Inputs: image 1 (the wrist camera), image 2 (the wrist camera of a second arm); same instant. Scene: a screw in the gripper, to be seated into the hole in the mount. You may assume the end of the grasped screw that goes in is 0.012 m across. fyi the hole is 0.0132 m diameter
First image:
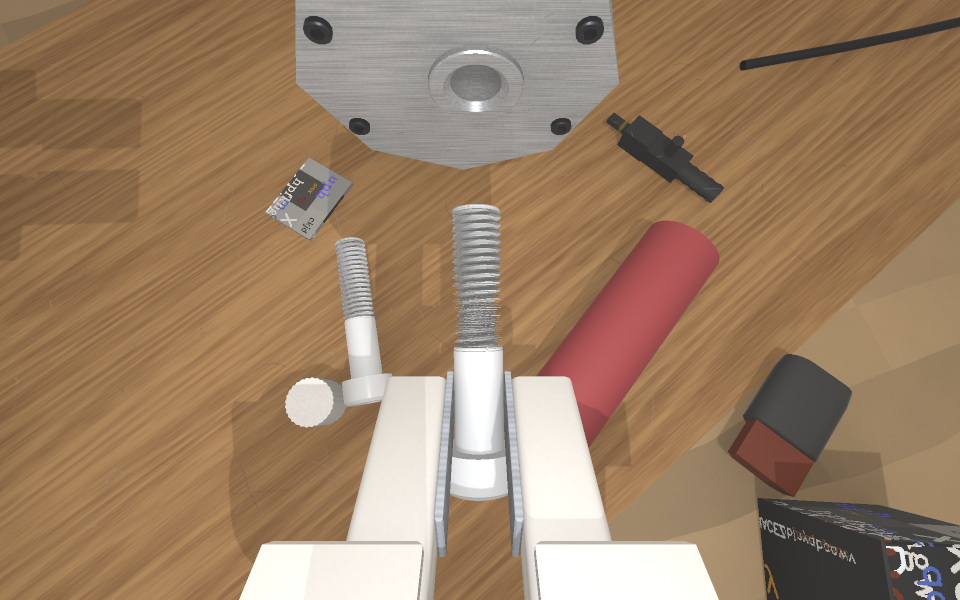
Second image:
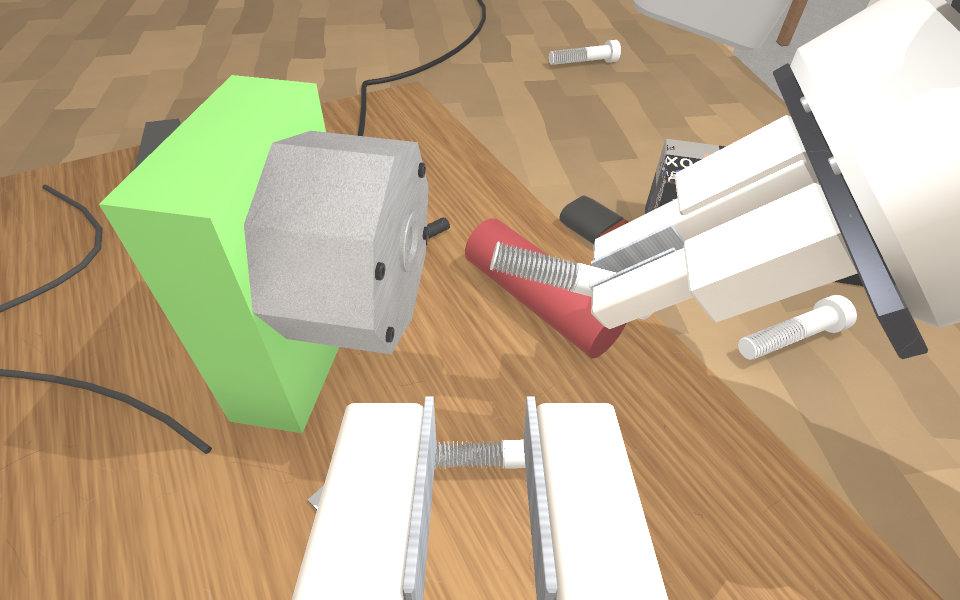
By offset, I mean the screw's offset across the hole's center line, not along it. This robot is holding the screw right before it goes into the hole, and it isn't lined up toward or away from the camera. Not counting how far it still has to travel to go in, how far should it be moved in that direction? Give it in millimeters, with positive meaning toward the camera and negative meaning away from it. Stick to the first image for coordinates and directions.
+2 mm
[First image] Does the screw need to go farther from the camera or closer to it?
Closer to the camera, by 2 mm.
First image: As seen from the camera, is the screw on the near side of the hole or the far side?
far
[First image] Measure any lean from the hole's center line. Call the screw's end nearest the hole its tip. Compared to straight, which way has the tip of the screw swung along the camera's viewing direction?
Toward the camera
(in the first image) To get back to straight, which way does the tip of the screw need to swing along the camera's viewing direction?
Away from the camera
